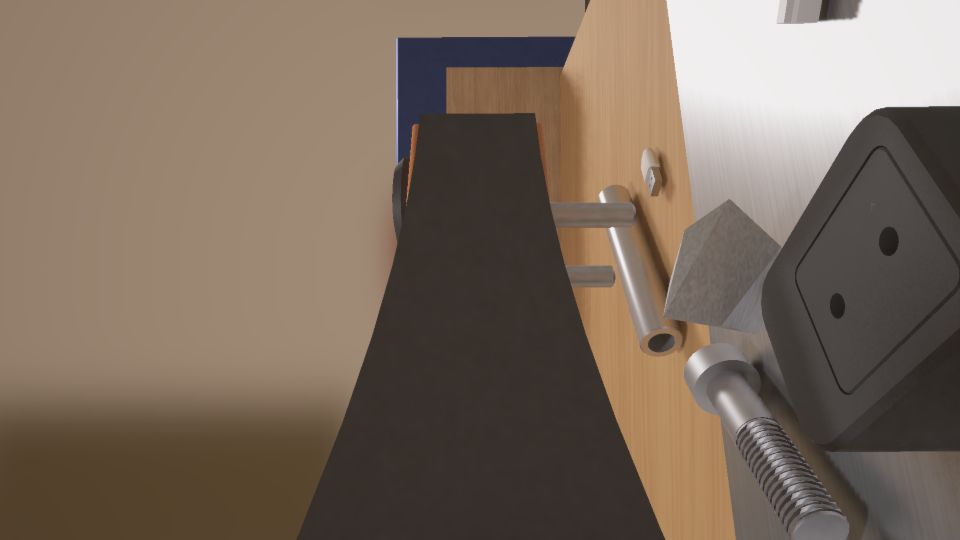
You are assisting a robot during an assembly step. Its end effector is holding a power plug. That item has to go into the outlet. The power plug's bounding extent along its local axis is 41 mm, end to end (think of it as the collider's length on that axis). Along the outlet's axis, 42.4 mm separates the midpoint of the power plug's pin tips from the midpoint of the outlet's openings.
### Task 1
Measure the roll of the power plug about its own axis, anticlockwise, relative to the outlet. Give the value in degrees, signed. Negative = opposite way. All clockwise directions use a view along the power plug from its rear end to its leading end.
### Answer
-4
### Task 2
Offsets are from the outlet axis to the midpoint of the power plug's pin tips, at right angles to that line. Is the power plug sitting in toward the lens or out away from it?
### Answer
out
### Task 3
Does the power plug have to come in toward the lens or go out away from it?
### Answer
in
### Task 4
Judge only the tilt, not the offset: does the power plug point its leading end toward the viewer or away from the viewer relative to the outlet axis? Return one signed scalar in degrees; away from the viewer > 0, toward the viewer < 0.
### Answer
0
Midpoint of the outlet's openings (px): [861, 275]
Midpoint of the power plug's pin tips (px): [622, 247]
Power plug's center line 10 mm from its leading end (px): [569, 248]
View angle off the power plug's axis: 76 deg
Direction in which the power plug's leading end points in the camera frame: [1.00, 0.00, 0.01]
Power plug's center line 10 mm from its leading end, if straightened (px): [569, 248]
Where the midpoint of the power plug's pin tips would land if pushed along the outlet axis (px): [849, 246]
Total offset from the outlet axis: 6.5 mm
